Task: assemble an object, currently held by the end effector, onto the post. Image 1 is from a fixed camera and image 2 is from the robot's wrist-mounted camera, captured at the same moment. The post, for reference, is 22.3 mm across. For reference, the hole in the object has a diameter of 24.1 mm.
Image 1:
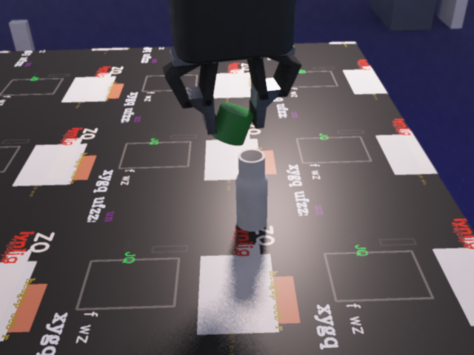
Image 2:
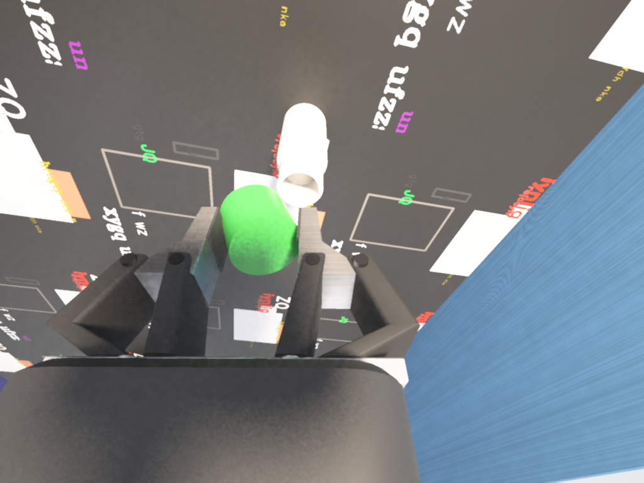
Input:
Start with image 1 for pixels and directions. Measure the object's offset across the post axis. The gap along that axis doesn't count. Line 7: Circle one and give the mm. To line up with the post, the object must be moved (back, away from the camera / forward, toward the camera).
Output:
Back, away from the camera, 3 mm

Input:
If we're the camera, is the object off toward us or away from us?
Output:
toward us

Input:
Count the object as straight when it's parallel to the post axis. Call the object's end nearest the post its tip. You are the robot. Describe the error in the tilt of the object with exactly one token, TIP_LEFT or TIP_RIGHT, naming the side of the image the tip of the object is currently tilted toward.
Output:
TIP_LEFT

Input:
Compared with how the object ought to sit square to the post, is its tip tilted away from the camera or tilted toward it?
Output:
Toward it
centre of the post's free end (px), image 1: (251, 155)
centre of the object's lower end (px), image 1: (227, 138)
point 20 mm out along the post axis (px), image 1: (251, 134)
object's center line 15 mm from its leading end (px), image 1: (233, 121)
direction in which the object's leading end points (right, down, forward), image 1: [-0.32, 0.87, 0.37]
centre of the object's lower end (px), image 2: (252, 212)
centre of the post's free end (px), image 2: (299, 188)
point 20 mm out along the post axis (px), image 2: (297, 216)
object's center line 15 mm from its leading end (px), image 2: (260, 232)
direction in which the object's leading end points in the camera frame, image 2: [-0.37, -0.59, 0.72]
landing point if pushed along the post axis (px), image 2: (258, 187)
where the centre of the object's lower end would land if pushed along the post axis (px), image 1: (227, 158)

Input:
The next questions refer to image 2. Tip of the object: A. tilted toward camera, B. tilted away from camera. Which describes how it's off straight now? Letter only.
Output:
B

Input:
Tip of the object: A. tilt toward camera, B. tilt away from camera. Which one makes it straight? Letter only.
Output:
A
